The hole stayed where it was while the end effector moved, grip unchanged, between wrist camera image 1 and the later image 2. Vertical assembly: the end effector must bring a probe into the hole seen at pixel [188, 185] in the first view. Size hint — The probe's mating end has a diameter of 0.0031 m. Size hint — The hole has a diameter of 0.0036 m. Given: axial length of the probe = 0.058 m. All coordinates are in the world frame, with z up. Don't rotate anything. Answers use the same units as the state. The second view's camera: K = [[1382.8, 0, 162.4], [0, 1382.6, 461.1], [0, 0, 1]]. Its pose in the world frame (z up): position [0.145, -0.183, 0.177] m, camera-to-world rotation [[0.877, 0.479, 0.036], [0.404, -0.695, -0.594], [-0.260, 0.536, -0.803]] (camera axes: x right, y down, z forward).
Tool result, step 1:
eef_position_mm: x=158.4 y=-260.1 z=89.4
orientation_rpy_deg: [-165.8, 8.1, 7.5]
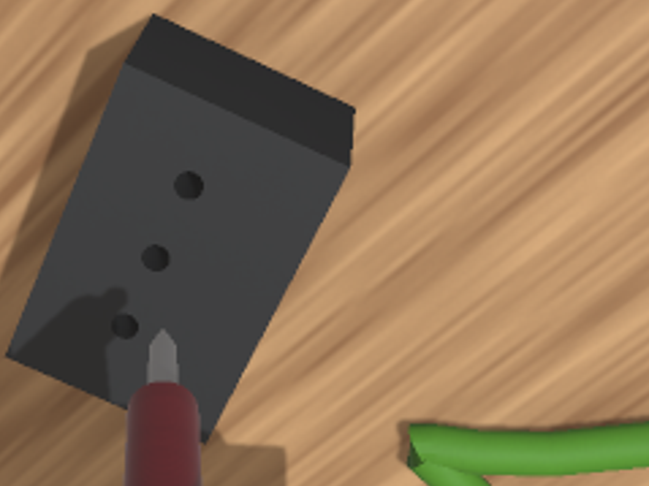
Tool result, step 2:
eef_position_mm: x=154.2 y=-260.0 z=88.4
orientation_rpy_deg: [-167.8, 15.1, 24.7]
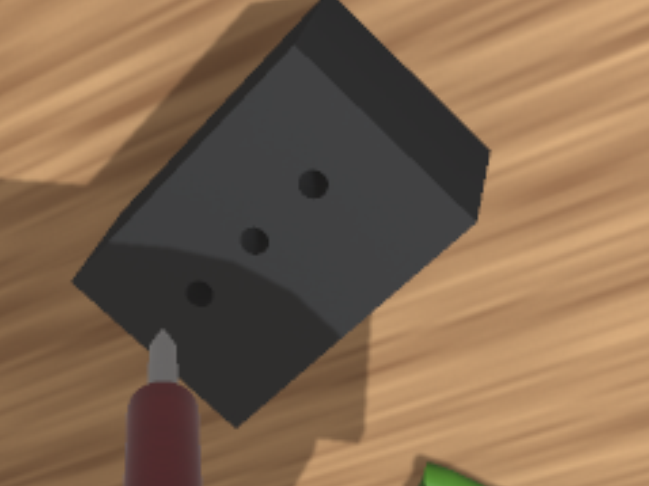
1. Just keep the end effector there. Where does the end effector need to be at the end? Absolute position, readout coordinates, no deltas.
x=154.2 y=-260.0 z=88.4
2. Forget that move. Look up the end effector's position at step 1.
x=158.4 y=-260.1 z=89.4
